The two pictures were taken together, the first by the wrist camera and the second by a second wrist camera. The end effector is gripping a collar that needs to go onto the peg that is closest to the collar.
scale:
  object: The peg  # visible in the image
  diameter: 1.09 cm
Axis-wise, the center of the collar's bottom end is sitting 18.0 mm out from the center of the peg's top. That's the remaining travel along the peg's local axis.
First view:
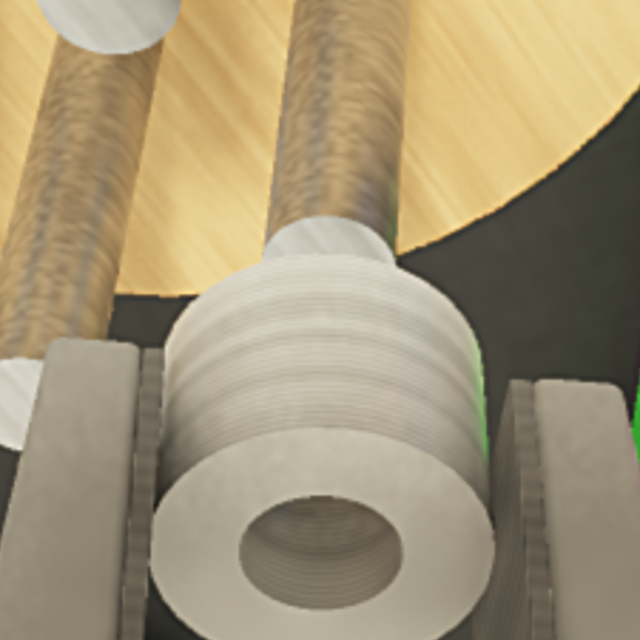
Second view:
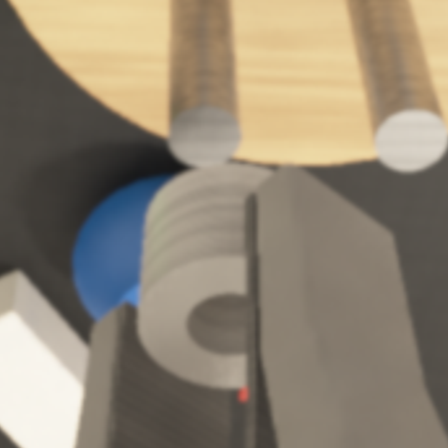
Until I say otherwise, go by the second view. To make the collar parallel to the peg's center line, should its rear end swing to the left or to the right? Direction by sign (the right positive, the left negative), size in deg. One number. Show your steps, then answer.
Leading end at [231, 229]
10 mm back along its center line: [231, 279]
If it were straight, that would be at [233, 277]
The difference has a component of 2.9 px to the left
At about 7.62 px/mm, that's 2.9 / 7.62 = 0.4 mm
Its rear end leans asin(0.4 / 10) = 2° that way, so its leading end points to the right
=> +2
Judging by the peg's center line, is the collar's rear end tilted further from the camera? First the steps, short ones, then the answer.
If it were straight, the collar would be seen about 39° from end-on
It's seen about 41° from end-on
Its rear end leans 41 - 39 = 2° further from the camera, so its leading end points nearer to the camera
=> Yes
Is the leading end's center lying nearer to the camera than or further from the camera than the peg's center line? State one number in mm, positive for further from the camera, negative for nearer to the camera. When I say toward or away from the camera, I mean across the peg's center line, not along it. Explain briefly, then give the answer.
The second view: leading end at [231, 229], peg at [204, 136]
The first view: leading end at [321, 375], peg at [328, 269]
Let g be the gap along the axis, d the offset away from the second view's camera, and s the offset to the right in the second view
s ≈ 3.2 mm
In the second view it looks 12.7 mm out along the axis: 0.57 g + 0.82 d - 0.01 s = 12.7
In the first view it looks 7.9 mm out along the axis: 0.63 g - 0.51 d - 0.59 s = 7.9
Solving: g = 18.0 mm, d = 3.0 mm
=> +3.0
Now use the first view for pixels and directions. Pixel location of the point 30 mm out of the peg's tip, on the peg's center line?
[303, 532]
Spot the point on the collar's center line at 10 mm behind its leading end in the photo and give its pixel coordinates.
[321, 469]
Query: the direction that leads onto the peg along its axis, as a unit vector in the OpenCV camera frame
[0.07, -0.66, 0.75]
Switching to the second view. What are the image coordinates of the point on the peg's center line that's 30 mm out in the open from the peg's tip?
[208, 270]
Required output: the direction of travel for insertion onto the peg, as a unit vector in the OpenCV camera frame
[-0.02, -0.63, 0.78]
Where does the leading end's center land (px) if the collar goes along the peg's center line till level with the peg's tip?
[227, 153]
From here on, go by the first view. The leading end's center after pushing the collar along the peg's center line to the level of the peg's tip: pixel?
[335, 226]
